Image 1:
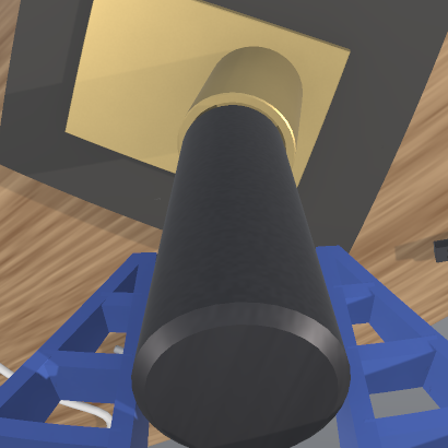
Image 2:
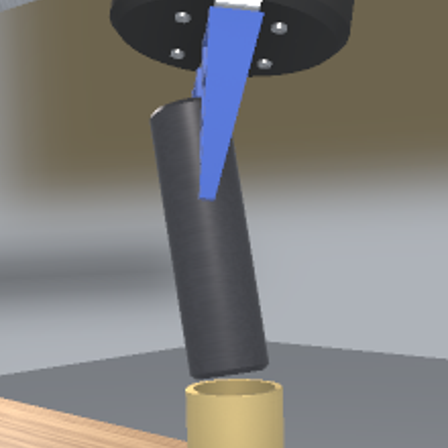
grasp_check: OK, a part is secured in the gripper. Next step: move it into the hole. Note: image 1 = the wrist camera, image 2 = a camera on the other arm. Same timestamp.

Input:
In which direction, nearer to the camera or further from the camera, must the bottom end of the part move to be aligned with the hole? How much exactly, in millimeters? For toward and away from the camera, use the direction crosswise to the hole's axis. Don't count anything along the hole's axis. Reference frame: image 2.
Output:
0.2 mm further
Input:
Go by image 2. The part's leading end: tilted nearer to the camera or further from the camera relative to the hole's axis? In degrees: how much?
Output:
8.9° nearer
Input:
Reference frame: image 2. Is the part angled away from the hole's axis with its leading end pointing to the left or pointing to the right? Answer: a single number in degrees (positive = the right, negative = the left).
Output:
+7.5
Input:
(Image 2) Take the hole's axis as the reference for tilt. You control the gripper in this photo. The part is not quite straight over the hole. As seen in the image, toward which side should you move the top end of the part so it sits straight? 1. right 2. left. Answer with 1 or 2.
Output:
1
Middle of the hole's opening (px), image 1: x=235, y=149
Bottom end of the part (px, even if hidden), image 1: x=232, y=152
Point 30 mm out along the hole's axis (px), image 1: x=215, y=207
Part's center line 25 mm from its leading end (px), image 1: x=234, y=189
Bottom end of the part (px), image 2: x=230, y=374
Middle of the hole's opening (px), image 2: x=233, y=387
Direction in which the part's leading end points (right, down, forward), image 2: [0.15, 0.99, -0.03]
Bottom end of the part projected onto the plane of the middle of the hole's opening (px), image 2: x=230, y=387
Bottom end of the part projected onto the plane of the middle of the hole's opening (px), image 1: x=235, y=145
